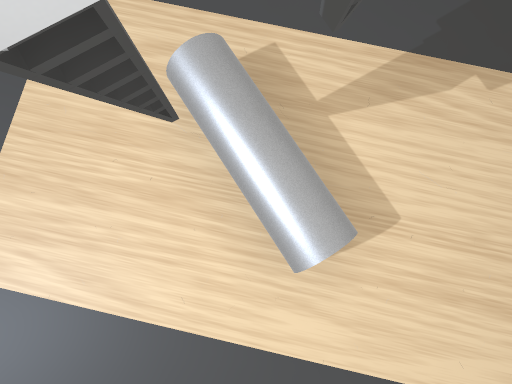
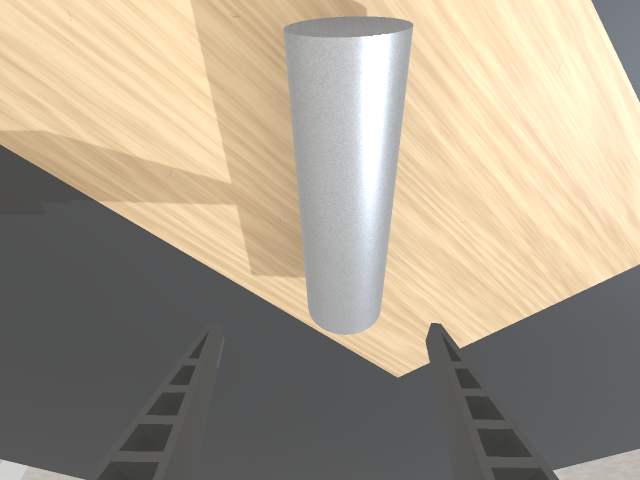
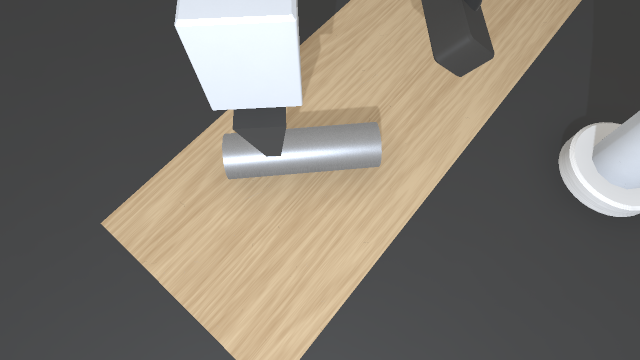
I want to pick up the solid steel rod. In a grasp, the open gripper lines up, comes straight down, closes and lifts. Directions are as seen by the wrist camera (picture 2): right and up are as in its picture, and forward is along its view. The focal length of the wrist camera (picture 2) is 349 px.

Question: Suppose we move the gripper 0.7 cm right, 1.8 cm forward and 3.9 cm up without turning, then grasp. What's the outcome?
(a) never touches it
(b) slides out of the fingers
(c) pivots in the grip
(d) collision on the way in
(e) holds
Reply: b
